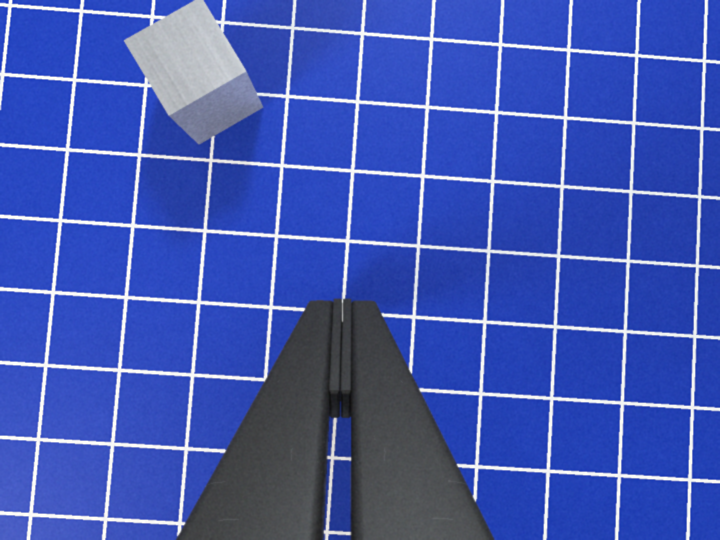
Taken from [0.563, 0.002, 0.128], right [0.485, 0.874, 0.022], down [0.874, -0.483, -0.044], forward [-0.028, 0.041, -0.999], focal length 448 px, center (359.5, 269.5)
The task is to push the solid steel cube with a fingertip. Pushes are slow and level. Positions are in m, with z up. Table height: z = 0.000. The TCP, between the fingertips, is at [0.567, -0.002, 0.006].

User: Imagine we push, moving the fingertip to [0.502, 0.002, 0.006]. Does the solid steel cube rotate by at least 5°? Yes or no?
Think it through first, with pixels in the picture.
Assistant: The push goes from [342, 311] to [240, 94].
In the picture, it goes mostly up.
The center of mass is at [199, 76]. Projected to the push's height, it's at [205, 84].
The push's line passes right of the center of mass.
Pushing up, right of the center of mass, turns it counterclockwise.
Answer: Yes
